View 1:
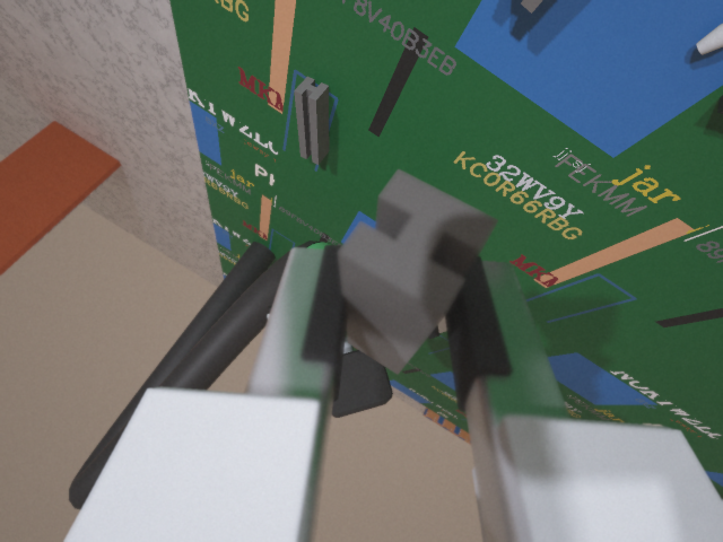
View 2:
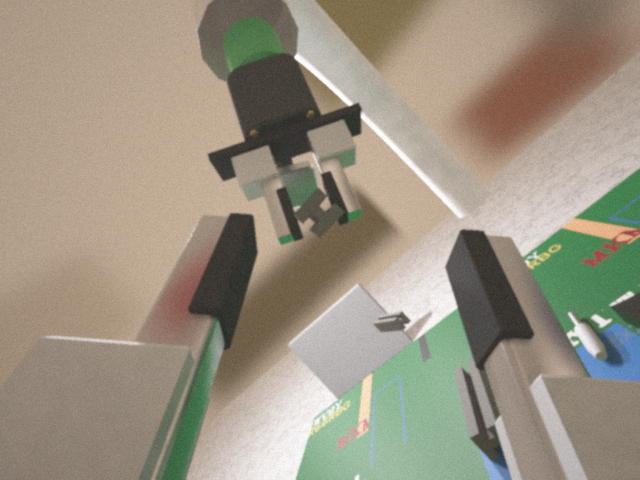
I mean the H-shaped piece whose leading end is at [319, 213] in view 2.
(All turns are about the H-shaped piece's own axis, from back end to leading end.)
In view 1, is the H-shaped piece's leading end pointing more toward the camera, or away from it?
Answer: away
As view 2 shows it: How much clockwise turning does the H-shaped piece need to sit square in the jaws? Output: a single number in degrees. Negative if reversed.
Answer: 28
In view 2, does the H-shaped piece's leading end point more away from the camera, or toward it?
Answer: toward
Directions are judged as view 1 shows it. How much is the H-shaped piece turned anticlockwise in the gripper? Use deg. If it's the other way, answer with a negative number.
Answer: -28
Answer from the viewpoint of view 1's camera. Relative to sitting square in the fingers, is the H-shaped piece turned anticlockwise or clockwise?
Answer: clockwise
